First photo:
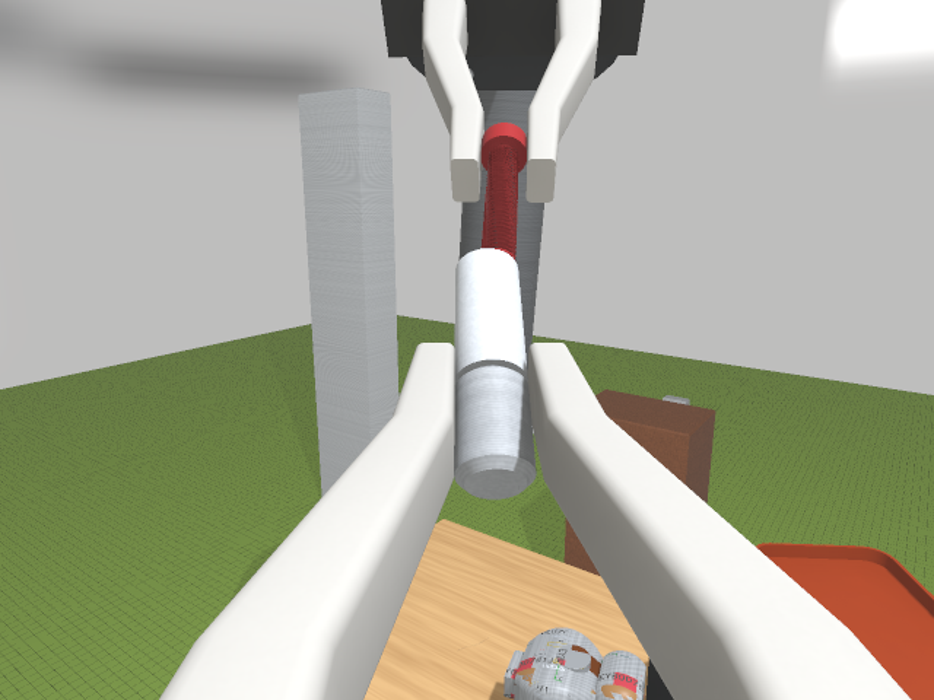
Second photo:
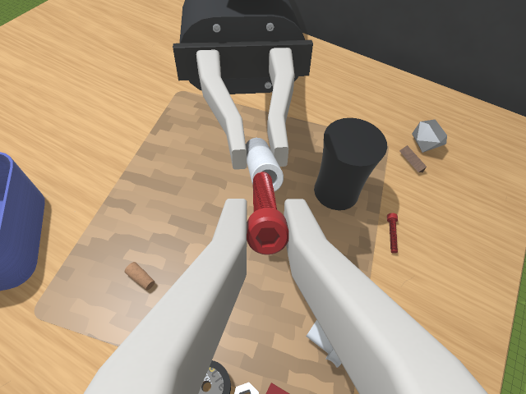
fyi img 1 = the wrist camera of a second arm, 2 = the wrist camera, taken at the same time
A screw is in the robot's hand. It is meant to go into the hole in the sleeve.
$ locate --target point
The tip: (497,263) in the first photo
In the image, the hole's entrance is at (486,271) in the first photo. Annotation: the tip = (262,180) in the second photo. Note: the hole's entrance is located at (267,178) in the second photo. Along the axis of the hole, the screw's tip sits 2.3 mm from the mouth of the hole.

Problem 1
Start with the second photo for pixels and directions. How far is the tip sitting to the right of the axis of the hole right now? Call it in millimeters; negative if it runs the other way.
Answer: -2
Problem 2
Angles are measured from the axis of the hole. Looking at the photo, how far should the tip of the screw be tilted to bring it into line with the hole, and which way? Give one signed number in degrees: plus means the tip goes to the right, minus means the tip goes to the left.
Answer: -4°
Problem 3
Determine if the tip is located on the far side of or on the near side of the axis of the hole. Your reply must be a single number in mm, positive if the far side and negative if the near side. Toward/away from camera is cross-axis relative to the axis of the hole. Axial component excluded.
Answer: -1
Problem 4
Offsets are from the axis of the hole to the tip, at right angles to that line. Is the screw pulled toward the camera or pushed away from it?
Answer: pulled
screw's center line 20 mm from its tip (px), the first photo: (501,207)
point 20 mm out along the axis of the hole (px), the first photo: (484,213)
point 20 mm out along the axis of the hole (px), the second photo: (274,196)
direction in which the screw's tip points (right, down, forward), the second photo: [-0.05, -0.37, 0.93]
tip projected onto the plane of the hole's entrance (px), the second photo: (261,178)
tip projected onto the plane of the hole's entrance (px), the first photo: (498,270)
